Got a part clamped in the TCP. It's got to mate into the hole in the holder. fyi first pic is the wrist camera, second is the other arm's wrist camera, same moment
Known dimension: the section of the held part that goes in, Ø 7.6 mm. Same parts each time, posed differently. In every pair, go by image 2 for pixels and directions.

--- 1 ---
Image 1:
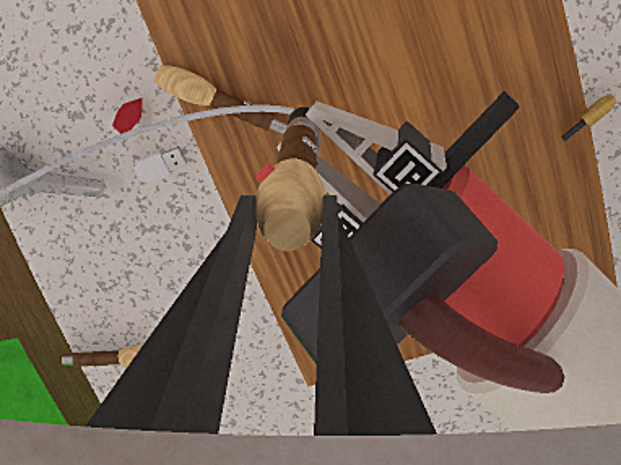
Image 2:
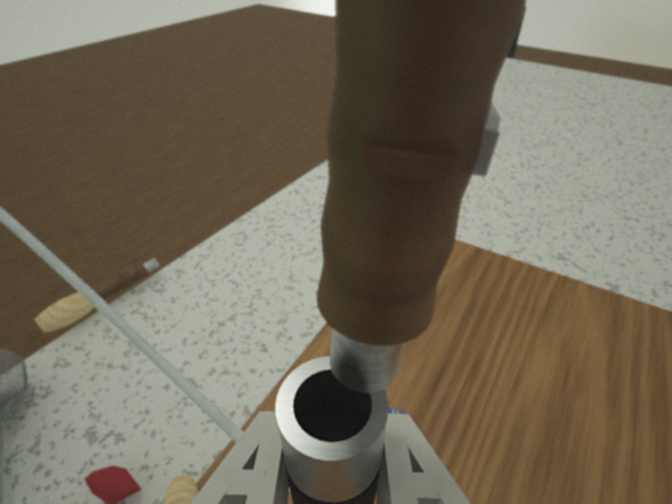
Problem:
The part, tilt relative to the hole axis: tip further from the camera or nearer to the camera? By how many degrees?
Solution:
3° nearer

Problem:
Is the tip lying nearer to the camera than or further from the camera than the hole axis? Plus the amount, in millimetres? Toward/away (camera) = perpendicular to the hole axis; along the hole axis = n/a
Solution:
3 mm further

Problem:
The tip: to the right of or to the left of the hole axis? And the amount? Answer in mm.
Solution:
3 mm right

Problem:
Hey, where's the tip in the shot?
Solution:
[363, 364]

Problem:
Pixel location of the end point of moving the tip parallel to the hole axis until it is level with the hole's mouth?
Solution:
[362, 377]

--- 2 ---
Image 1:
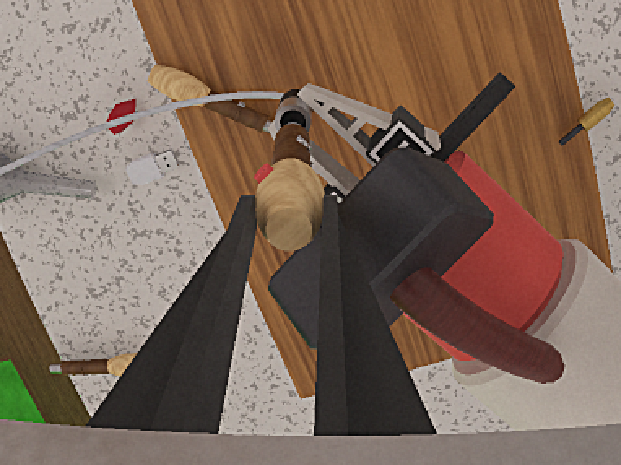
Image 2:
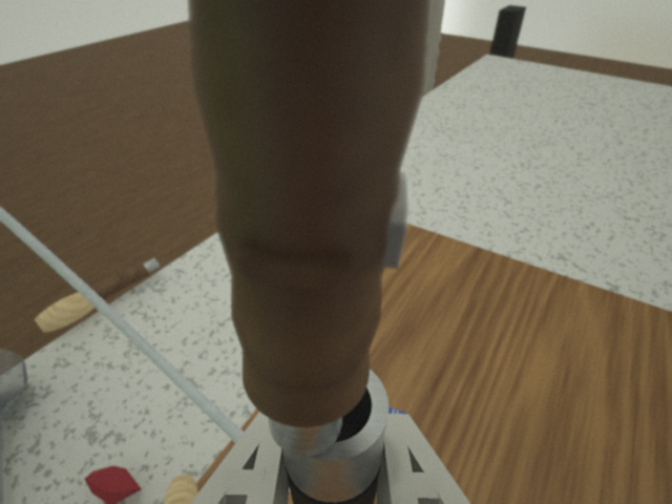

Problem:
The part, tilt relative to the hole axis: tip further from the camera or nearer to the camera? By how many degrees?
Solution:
1° further

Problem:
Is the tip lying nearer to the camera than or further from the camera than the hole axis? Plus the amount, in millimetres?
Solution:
2 mm nearer

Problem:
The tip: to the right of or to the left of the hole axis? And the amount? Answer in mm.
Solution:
3 mm left

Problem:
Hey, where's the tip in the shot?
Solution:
[305, 420]

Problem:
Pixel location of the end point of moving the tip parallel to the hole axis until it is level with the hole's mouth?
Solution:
[305, 422]

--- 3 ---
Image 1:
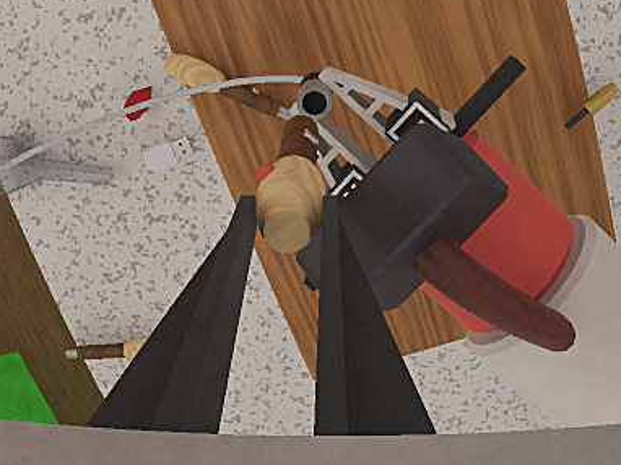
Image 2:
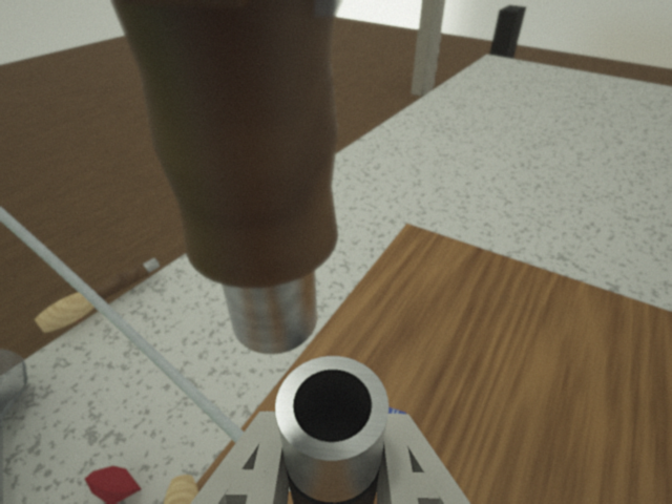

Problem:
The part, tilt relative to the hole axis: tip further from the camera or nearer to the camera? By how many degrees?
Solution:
0°

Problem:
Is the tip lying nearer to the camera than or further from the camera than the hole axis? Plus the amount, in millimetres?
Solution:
1 mm further

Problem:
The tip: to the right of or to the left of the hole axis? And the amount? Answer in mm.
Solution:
5 mm left

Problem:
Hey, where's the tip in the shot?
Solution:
[275, 321]

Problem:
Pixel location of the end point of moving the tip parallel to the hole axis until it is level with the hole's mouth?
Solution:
[286, 397]

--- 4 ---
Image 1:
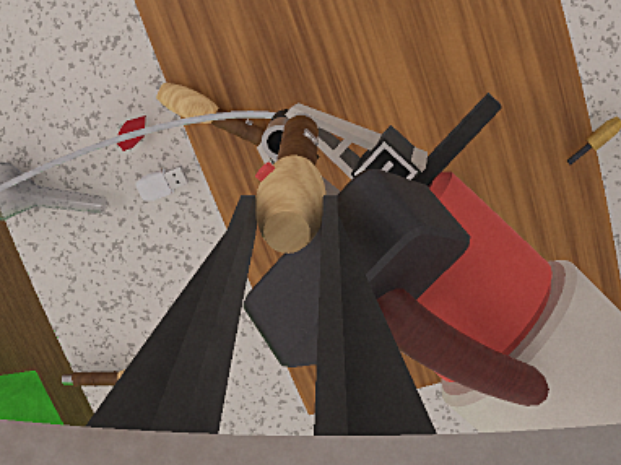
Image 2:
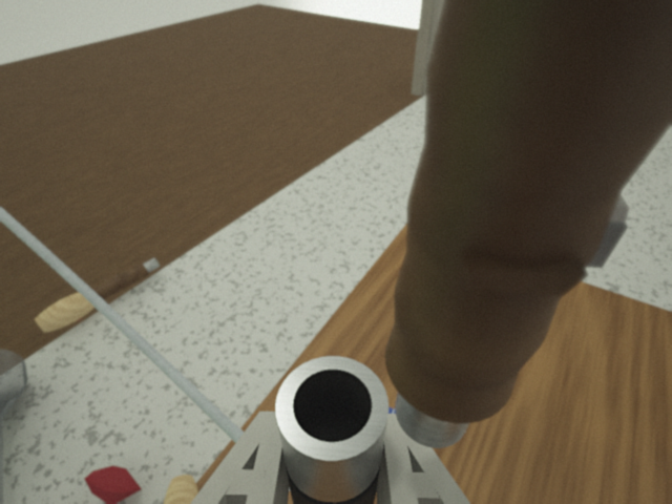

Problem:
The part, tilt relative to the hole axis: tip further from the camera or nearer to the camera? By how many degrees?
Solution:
3° further

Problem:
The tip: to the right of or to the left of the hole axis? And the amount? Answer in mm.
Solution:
10 mm right

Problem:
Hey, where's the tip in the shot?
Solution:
[430, 412]

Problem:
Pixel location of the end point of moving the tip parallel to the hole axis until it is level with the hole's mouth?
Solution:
[429, 416]
